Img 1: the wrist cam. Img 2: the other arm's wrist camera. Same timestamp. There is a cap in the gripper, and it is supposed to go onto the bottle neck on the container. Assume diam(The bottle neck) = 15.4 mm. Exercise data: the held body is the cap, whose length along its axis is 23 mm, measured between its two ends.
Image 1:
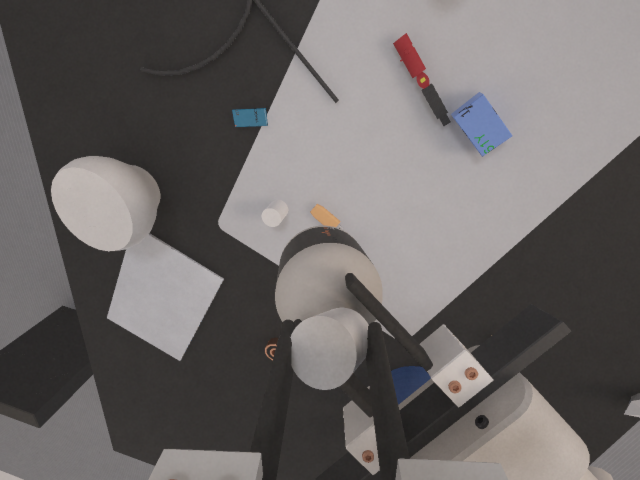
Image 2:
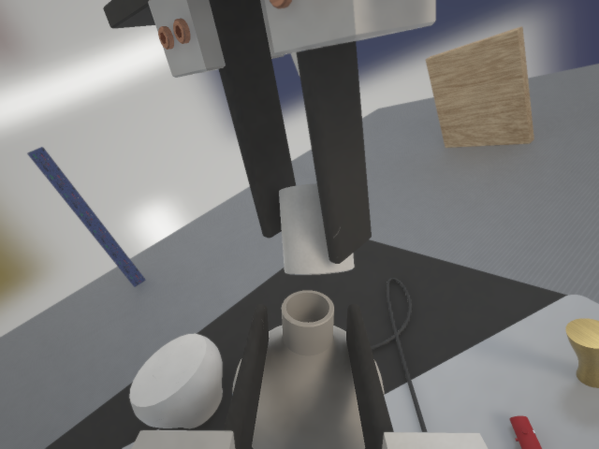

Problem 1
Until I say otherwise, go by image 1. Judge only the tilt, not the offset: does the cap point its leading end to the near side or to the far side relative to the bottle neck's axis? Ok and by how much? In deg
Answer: 24° to the far side
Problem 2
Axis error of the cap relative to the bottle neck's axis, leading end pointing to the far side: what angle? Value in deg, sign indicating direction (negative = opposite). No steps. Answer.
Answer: 24
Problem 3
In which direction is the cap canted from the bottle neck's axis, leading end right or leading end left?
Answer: Right
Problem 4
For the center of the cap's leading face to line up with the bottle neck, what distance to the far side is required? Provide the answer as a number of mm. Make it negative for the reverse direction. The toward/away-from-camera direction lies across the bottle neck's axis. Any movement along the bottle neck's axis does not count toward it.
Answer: 4
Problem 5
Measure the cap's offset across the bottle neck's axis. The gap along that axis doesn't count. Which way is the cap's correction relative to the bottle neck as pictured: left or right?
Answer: Left
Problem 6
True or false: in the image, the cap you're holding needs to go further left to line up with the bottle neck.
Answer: True
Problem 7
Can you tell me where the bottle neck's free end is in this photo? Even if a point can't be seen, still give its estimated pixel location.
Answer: (338, 332)
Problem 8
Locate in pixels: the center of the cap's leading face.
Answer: (343, 337)
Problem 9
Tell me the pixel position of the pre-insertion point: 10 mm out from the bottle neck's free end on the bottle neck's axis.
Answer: (341, 347)
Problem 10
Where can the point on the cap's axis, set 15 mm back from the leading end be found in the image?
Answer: (330, 346)
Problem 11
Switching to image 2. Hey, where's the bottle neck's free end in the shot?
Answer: (307, 306)
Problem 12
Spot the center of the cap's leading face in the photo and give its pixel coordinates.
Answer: (319, 270)
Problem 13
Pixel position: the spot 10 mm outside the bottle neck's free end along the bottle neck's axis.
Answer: (307, 278)
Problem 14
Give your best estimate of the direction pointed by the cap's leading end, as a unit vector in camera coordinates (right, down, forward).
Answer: [0.07, 1.00, -0.04]
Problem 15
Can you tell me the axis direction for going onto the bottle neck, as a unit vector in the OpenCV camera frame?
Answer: [0.01, 0.89, 0.46]
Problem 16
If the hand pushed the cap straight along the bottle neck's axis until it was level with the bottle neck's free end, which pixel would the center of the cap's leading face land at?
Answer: (318, 299)
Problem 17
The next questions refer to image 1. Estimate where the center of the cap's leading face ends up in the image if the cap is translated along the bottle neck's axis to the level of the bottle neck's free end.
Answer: (339, 321)
